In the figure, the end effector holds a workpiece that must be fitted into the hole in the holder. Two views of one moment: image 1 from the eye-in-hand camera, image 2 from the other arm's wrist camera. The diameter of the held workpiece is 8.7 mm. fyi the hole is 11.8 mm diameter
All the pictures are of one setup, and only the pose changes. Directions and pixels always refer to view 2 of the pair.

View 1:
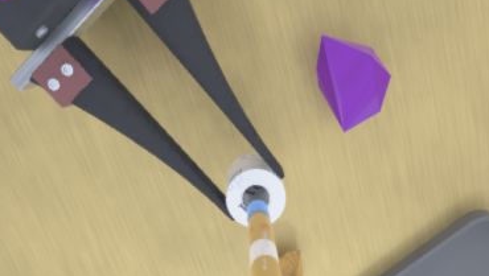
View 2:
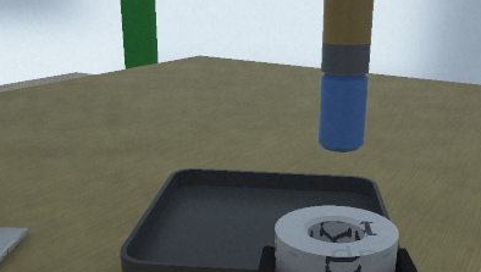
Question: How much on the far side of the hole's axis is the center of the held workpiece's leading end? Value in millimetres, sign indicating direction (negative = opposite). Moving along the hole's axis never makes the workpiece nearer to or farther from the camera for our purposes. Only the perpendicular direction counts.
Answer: 0
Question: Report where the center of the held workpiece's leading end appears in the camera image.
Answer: (340, 147)
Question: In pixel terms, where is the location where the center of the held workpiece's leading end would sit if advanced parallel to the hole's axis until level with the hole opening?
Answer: (336, 228)

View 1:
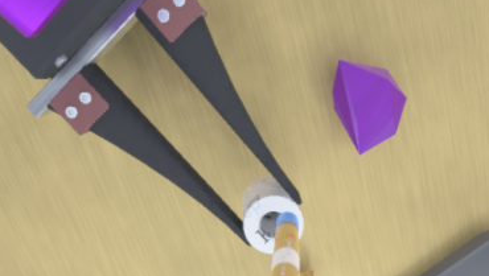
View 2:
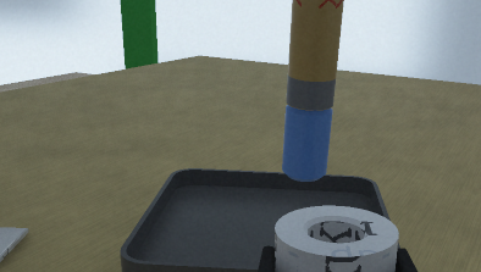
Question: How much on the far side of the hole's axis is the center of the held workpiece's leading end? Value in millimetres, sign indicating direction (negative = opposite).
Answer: -1
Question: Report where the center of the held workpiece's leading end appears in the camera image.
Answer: (303, 174)
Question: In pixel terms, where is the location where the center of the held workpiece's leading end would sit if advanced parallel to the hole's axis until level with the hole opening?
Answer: (302, 229)

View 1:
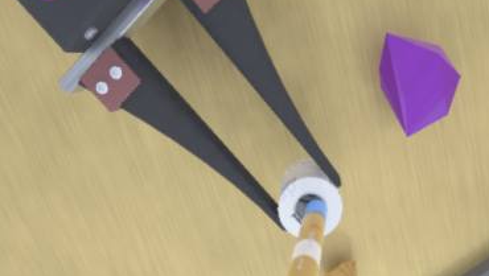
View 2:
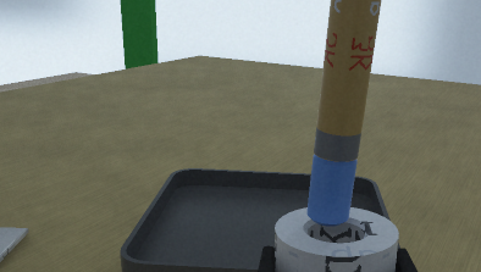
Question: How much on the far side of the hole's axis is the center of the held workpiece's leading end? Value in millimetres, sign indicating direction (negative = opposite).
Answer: 1
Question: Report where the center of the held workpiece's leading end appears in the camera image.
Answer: (327, 218)
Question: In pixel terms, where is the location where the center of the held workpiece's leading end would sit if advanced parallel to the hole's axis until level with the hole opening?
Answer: (326, 225)

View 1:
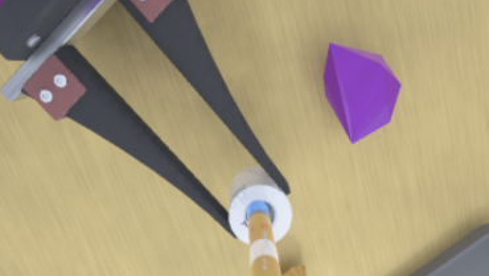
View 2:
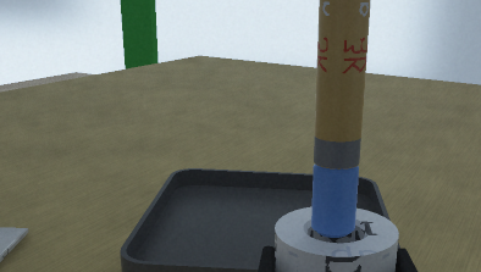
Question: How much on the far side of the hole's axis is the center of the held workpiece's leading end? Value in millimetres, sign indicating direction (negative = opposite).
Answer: -3
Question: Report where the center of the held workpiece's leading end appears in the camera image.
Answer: (332, 230)
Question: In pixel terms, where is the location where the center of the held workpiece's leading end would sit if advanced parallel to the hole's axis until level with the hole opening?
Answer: (332, 234)

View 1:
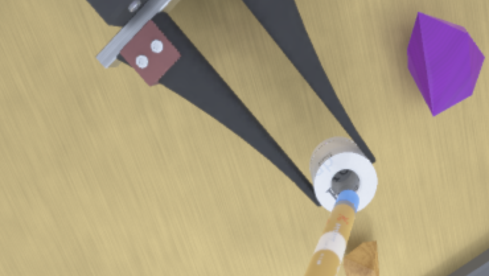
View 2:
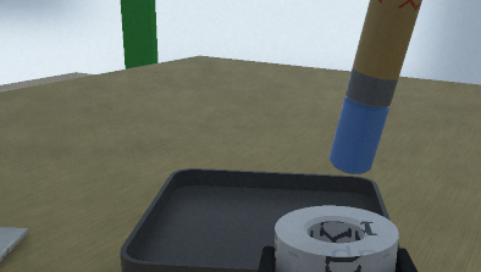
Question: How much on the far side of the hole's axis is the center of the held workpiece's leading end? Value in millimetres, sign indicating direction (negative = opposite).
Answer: 3
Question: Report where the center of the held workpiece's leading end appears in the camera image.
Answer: (349, 166)
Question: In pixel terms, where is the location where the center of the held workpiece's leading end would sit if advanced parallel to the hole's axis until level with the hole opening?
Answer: (345, 224)
